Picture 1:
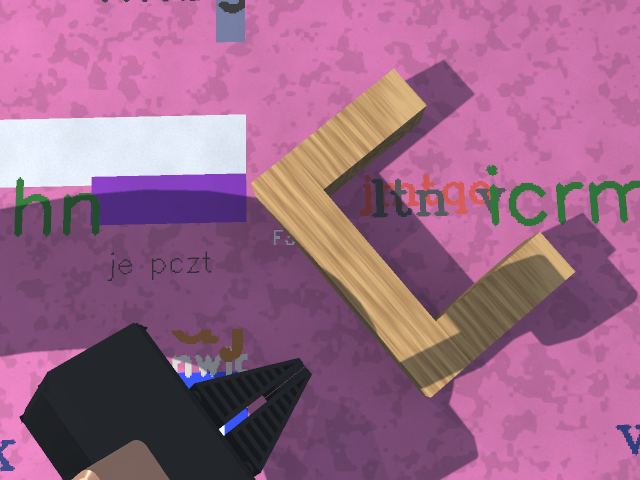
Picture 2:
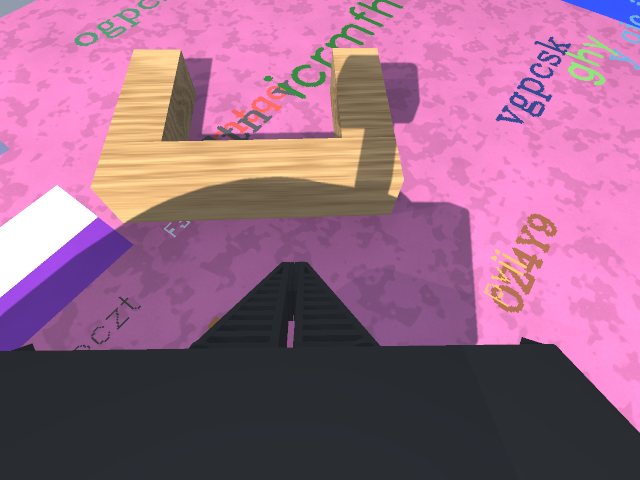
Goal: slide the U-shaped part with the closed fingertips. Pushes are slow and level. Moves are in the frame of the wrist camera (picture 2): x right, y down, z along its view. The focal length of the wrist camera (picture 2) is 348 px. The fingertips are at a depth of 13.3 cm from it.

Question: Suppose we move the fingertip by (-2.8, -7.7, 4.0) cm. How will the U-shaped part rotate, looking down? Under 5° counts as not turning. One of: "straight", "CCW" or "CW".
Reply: straight

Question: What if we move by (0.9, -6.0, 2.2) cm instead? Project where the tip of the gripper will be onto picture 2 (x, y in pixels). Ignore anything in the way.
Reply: (318, 136)

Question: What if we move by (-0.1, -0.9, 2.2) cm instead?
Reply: (295, 250)

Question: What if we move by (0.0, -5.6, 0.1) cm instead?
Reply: (295, 129)

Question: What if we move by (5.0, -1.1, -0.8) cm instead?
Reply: (431, 249)
